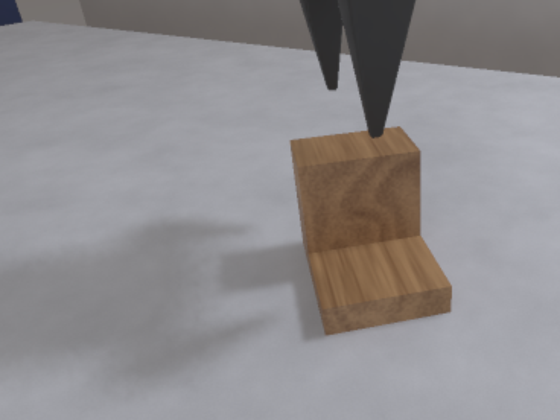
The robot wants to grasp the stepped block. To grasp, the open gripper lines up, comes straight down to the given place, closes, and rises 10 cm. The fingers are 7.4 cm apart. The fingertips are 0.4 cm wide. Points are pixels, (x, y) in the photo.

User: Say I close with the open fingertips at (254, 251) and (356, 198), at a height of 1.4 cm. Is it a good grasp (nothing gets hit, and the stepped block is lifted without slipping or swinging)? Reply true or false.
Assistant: false
